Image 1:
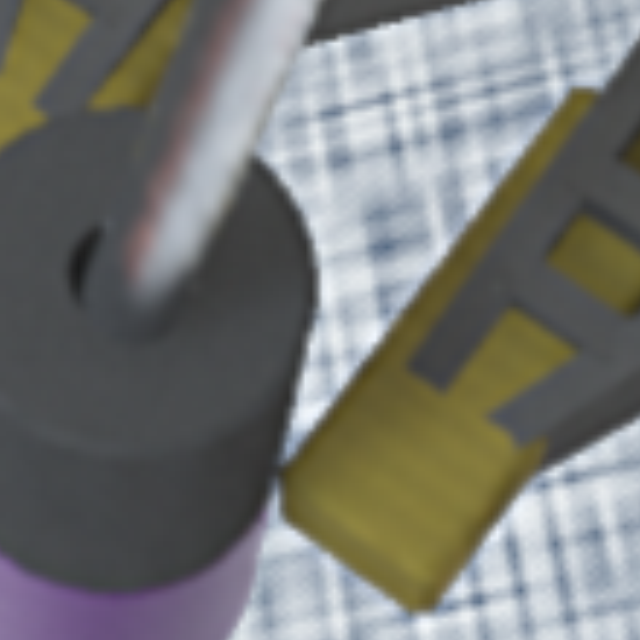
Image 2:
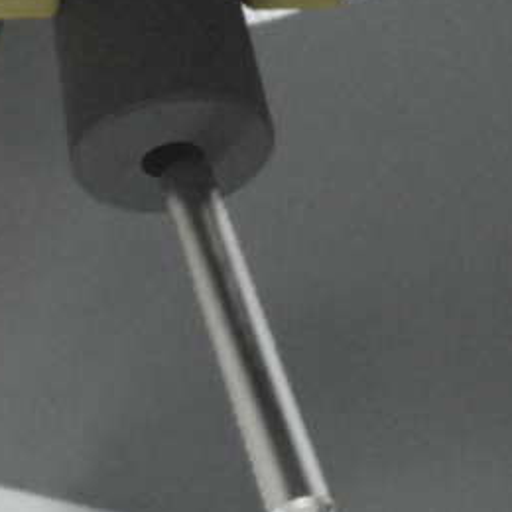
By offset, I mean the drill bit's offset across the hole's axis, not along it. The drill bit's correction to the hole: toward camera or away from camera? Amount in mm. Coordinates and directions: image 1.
Away from camera, 1.5 mm.
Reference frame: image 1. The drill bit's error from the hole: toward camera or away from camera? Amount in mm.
Toward camera, 1.5 mm.
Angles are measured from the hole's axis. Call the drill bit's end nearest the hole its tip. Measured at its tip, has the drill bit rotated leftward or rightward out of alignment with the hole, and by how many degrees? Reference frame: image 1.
Leftward, 8°
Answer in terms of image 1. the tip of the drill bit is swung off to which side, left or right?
left
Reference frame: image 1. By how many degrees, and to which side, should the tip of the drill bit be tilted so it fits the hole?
8° to the right
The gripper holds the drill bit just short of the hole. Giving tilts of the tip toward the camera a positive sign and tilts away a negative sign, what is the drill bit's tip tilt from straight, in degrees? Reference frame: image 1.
+5°
